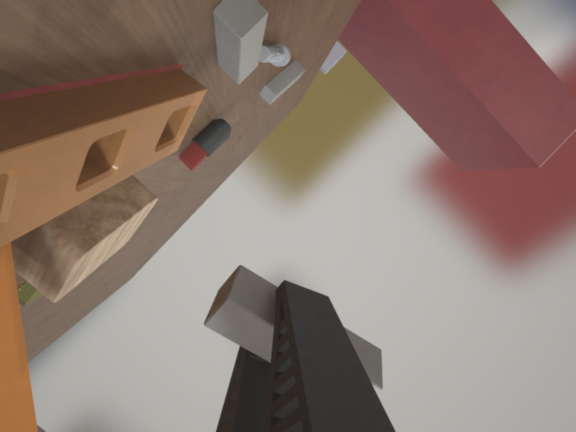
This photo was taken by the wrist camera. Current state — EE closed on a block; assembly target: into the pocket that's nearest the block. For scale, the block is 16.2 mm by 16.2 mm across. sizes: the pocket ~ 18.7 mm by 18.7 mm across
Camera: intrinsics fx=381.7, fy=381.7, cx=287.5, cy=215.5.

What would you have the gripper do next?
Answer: Tilt the block's rear end 4° toward the bottom of the picture and 8° nearer to the camera, pivoting on its tip. Turn it 4° clockwise, as seen from its rear end. Shift the block 14.0 mm toward the top of the picture and 4.8 mm further from the camera. Then slide it straight in.
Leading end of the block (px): (221, 293)
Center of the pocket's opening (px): (105, 158)
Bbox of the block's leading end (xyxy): [203, 264, 239, 324]
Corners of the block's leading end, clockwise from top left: (239, 264), (225, 299), (203, 324), (218, 289)
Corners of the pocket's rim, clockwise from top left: (93, 143), (131, 129), (114, 171), (77, 190)
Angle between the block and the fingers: 79°
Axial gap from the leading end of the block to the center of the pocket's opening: 56.7 mm
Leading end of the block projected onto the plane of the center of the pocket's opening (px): (70, 189)
